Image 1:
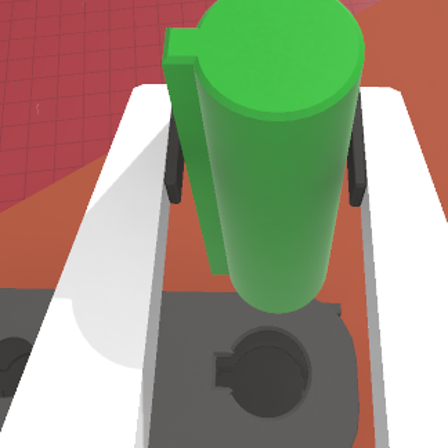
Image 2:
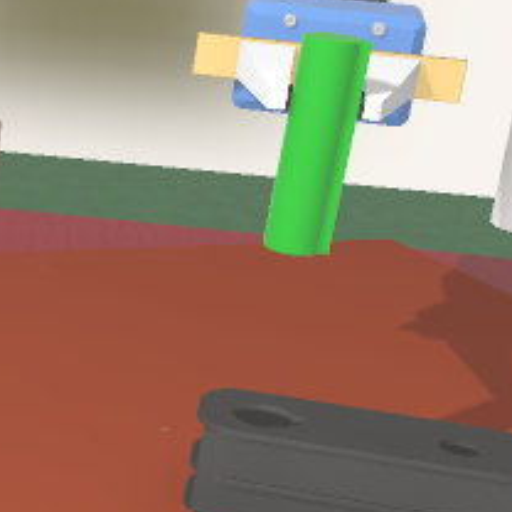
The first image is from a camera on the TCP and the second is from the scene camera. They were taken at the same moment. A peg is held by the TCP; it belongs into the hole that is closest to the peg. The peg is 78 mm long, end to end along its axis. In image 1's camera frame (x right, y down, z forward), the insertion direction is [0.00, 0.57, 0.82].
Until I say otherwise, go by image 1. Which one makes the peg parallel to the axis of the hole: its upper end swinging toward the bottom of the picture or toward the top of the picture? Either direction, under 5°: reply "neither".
neither
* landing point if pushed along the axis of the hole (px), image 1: (272, 341)

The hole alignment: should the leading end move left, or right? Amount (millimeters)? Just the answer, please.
left, 1.6 mm

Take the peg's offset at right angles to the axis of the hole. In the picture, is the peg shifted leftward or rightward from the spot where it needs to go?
It's shifted rightward.

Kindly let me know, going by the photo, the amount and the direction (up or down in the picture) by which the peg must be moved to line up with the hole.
Down, 8.0 mm
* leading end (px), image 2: (290, 248)

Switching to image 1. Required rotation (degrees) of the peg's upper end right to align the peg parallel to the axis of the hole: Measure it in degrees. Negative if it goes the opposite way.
1

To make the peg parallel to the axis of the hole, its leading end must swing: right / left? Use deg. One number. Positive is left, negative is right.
1
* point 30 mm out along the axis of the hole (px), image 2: (277, 343)
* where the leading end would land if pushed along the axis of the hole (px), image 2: (259, 422)
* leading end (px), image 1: (277, 263)
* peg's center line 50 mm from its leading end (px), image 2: (317, 115)
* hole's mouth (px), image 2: (264, 415)
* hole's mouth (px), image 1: (267, 371)
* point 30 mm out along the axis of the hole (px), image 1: (268, 348)
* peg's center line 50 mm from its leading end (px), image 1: (277, 152)

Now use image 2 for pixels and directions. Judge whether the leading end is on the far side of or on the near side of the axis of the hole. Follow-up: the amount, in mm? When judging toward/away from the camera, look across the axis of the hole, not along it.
near side, 8.1 mm
